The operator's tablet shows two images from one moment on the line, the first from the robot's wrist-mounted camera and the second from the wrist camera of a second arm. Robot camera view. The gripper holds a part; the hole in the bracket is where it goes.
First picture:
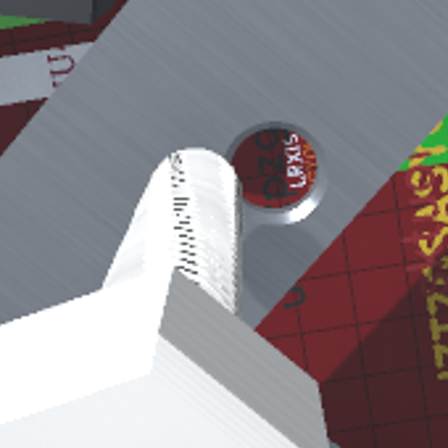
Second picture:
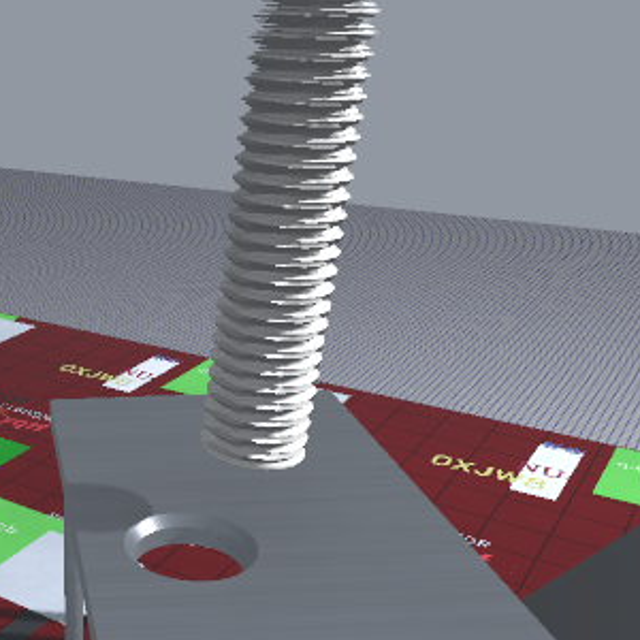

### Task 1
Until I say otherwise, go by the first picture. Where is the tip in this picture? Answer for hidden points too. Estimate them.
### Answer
(195, 192)
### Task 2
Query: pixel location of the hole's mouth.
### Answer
(274, 174)
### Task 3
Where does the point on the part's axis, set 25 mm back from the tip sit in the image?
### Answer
(188, 226)
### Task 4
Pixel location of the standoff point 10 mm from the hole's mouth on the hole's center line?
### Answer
(277, 187)
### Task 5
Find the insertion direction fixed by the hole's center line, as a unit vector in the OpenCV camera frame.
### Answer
[0.00, -0.17, 0.99]
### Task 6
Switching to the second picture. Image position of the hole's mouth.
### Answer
(190, 544)
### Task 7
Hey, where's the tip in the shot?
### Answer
(251, 448)
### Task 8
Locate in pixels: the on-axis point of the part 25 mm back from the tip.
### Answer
(270, 324)
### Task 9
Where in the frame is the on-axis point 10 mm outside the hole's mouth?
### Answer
(192, 496)
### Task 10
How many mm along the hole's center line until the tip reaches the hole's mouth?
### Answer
13.8 mm
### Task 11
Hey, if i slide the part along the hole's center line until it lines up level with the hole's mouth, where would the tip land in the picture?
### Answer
(247, 512)
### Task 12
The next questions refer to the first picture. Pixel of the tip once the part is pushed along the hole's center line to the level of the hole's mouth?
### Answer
(197, 173)
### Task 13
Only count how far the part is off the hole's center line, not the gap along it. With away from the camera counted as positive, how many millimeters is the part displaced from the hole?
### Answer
-1.1 mm
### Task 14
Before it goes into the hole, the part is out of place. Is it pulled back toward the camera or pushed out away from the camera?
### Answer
Pulled back
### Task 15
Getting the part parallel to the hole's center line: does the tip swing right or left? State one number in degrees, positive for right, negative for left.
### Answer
-1
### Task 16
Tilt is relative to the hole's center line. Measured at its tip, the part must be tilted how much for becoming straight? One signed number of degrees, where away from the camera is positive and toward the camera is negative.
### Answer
-4°
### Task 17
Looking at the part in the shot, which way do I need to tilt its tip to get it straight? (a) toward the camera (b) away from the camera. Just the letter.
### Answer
a
